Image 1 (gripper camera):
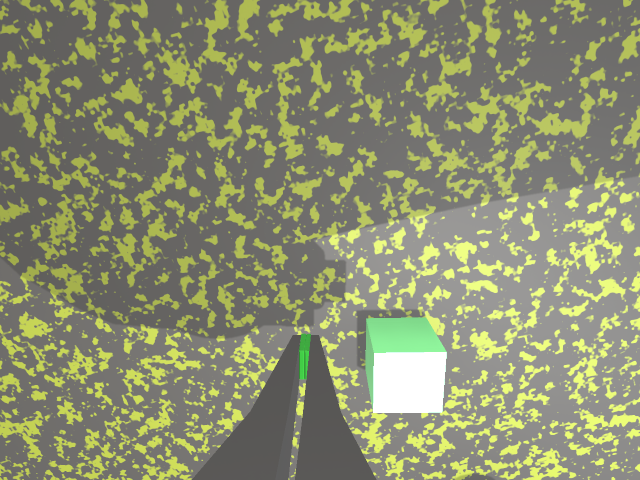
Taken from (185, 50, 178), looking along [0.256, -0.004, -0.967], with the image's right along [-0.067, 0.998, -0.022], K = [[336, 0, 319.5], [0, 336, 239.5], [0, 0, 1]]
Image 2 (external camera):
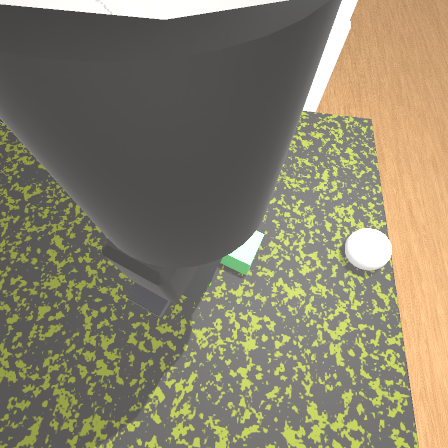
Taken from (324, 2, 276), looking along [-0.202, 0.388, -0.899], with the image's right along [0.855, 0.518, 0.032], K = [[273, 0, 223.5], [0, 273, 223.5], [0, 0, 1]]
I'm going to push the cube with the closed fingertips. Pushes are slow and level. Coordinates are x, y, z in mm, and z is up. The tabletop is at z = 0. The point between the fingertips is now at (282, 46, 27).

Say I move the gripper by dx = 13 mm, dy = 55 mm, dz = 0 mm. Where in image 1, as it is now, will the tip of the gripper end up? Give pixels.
(410, 377)

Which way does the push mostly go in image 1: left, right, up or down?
right

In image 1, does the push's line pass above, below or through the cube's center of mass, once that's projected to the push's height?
Through it

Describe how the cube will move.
It slides along with almost no turn.
